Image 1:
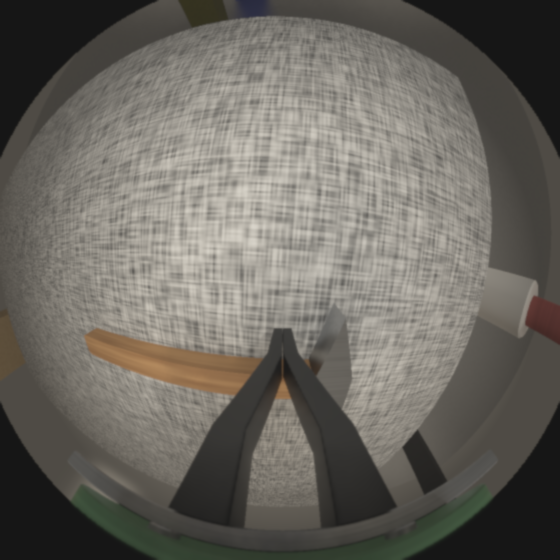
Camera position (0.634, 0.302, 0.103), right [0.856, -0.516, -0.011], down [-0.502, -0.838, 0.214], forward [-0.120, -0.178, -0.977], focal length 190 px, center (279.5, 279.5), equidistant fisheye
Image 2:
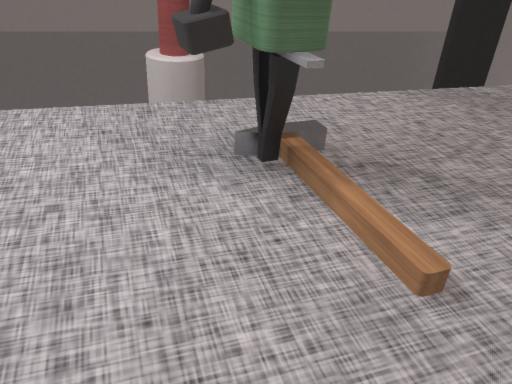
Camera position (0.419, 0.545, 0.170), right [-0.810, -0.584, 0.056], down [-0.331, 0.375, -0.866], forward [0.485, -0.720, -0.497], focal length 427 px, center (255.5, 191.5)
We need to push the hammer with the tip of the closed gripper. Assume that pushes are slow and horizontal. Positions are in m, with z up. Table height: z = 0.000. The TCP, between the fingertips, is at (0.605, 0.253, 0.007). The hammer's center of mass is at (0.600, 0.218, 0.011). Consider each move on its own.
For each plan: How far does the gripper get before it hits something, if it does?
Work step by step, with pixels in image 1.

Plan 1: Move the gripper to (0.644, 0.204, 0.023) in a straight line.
Path of the gripper's tip: (282, 340) to (378, 378)
Height above the table: 0.007 m to 0.023 m
After 0.015 m, a finger hits the hammer at (318, 373).
Answer: About 0.015 m

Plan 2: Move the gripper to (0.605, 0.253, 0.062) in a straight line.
Path of the gripper's tip: (282, 340) to (283, 417)
Height above the table: 0.007 m to 0.062 m
Nothing is in the way.
Answer: All the way

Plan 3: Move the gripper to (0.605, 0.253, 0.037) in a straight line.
Path of the gripper's tip: (282, 340) to (282, 373)
Height above the table: 0.007 m to 0.037 m
Nothing is in the way.
Answer: All the way
